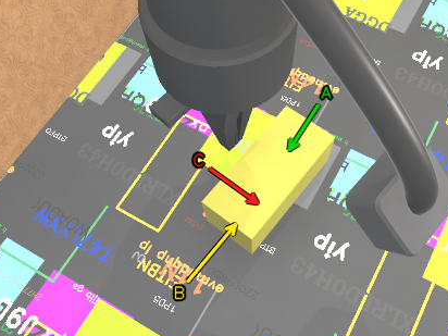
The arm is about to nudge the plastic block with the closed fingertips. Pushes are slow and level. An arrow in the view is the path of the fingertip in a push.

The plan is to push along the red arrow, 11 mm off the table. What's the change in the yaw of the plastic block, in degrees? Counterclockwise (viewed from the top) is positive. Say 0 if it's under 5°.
26
